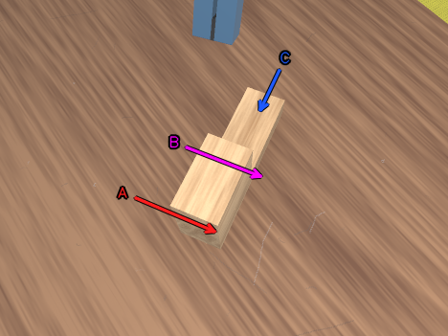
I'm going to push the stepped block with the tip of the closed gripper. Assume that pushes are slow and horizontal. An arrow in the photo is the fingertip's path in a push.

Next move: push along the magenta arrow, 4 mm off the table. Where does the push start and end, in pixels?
From (186, 147) to (260, 176)

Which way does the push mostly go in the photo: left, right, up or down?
right

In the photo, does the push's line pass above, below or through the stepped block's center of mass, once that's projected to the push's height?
Above it

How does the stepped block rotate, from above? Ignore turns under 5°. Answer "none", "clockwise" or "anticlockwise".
clockwise
